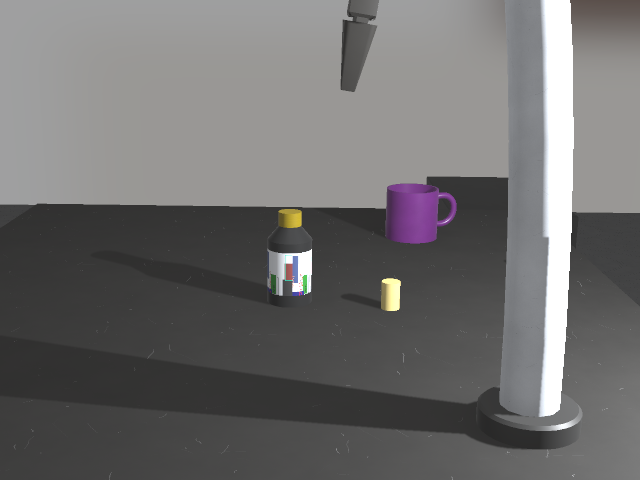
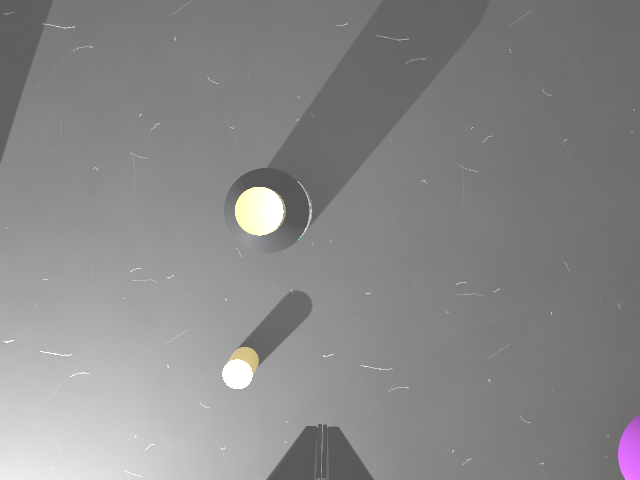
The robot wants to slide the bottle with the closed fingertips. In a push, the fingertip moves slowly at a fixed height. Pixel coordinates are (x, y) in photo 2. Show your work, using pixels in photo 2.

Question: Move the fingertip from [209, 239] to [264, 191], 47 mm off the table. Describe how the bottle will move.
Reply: Center of mass: [272, 210]
The push is 47 mm up, and the edge of the base is 28 mm past the center of mass.
Tipping takes table friction over about 0.6, and most tables have less.
Answer: It slides along, and stays upright.
